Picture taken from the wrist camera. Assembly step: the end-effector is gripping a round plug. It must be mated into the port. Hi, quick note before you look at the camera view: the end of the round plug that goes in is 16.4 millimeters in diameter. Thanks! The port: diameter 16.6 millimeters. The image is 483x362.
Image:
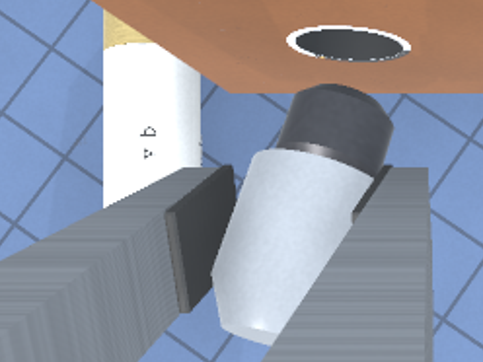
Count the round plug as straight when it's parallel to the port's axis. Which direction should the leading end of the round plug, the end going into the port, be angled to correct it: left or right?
left
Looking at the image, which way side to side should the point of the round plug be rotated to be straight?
Left
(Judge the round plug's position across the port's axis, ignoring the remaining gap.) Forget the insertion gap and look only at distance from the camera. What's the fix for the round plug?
Move it toward the camera.
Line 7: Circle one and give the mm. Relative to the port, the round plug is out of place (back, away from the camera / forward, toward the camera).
Back, away from the camera, 4 mm
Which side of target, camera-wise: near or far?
Far.
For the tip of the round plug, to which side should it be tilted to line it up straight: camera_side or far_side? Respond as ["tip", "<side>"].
["tip", "camera_side"]
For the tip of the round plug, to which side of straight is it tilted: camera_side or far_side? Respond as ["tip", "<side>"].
["tip", "far_side"]
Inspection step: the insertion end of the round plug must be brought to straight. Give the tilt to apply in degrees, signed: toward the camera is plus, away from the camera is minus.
10°
